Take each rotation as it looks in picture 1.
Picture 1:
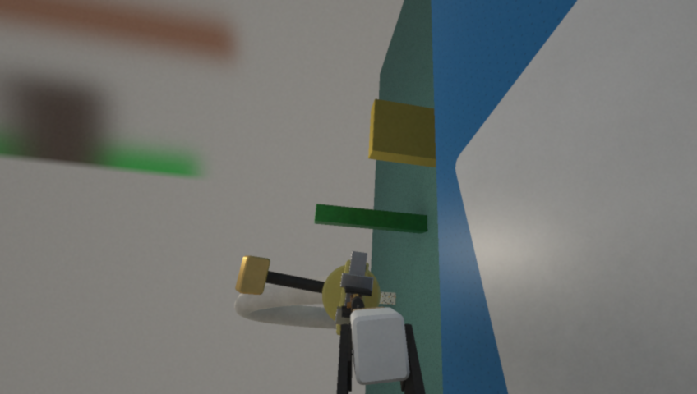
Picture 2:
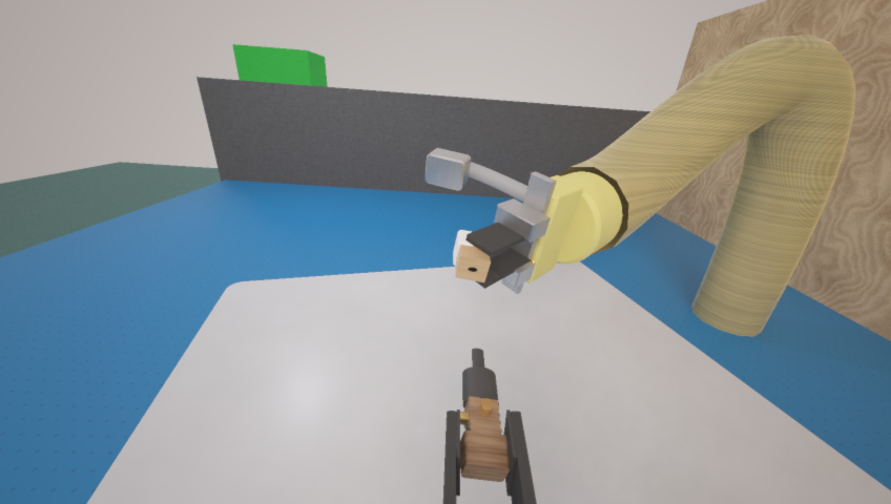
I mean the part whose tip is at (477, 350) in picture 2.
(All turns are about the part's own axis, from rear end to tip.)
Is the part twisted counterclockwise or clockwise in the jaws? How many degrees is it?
counterclockwise, 12°
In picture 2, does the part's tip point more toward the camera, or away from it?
away
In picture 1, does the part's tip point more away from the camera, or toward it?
toward
